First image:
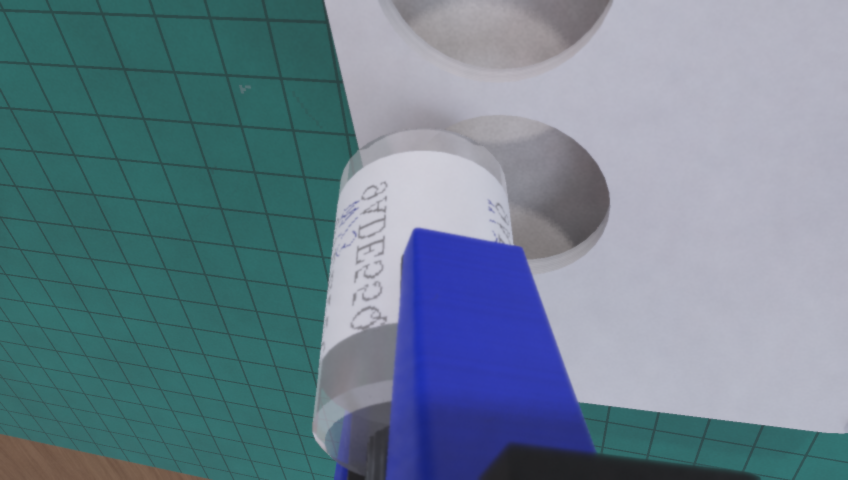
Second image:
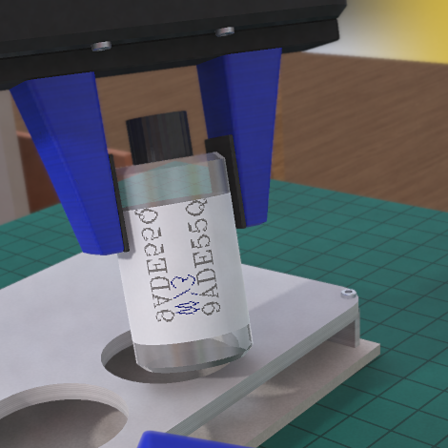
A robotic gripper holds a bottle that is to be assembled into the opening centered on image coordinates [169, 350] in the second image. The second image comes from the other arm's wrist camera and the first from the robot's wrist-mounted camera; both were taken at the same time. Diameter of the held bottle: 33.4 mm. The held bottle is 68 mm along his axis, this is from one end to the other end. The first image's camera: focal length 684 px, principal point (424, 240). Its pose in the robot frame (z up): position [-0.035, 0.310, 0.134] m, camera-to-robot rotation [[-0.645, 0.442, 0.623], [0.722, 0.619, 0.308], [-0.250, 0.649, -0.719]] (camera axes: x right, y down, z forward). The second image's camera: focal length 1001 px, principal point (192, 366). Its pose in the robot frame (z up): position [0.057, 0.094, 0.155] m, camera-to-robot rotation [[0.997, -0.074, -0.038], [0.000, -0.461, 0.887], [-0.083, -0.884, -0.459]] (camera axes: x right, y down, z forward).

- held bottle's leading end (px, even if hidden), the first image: (423, 185)
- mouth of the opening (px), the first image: (506, 202)
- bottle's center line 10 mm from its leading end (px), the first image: (423, 221)
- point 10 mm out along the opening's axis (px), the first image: (498, 233)
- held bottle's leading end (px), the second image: (195, 359)
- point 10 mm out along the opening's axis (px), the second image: (166, 319)
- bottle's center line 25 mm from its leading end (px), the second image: (181, 272)
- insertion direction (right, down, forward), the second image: [0.08, 0.88, 0.46]
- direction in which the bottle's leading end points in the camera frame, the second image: [0.16, 0.97, 0.21]
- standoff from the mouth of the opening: 4.2 mm
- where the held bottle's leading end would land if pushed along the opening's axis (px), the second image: (196, 372)
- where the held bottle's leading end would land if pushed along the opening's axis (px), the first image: (428, 173)

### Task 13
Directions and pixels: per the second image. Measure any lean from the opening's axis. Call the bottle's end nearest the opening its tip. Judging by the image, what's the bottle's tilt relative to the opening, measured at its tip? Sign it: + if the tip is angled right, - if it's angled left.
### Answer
4°

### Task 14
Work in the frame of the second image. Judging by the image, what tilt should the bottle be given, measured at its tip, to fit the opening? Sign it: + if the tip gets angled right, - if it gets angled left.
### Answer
-4°

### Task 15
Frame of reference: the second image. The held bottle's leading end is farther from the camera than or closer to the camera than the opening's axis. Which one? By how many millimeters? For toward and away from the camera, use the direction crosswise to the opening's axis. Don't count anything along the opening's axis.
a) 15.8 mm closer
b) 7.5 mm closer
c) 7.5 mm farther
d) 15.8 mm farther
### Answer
a

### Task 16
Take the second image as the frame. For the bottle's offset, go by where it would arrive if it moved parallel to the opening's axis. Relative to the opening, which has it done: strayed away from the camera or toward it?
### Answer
toward

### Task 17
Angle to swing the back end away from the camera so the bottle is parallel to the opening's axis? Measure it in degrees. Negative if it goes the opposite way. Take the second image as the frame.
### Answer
-15

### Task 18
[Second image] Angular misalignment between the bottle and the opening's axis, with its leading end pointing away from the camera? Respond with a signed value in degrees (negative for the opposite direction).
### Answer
-15
